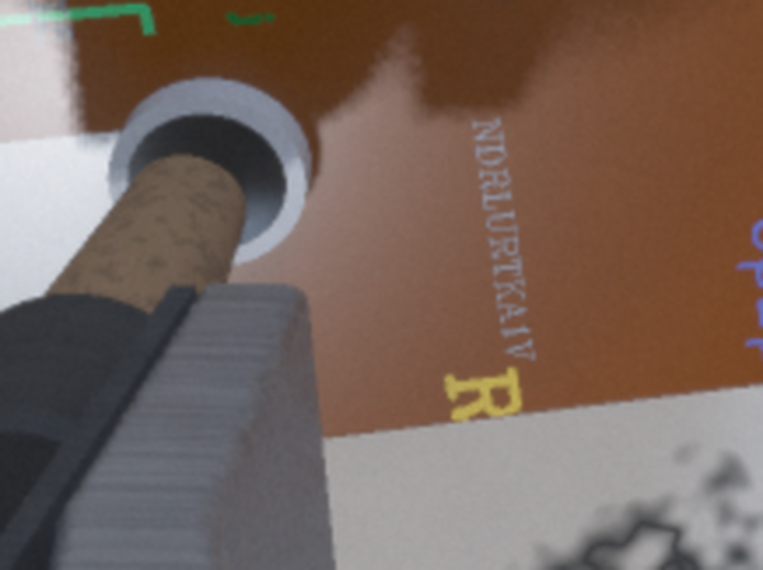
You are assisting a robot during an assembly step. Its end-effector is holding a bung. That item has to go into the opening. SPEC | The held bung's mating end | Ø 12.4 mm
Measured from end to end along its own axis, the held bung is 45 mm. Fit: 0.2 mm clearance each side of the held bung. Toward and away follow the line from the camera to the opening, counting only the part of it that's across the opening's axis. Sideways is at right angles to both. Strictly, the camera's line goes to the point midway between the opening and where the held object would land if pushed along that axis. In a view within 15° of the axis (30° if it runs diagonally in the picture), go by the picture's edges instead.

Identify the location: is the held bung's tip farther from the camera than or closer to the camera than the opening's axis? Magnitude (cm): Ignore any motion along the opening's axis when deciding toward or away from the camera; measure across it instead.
farther, 0.18 cm

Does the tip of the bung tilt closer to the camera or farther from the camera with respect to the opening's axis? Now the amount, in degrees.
closer, 2°

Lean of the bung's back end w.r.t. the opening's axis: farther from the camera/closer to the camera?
farther

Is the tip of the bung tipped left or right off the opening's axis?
right

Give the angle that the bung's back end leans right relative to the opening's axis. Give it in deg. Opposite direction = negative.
-3
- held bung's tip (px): (187,207)
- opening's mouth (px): (207,183)
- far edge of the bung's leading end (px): (169,254)
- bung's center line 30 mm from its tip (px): (83,404)
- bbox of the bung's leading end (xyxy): [127, 156, 246, 257]
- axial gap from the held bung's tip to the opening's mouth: 0.17 cm
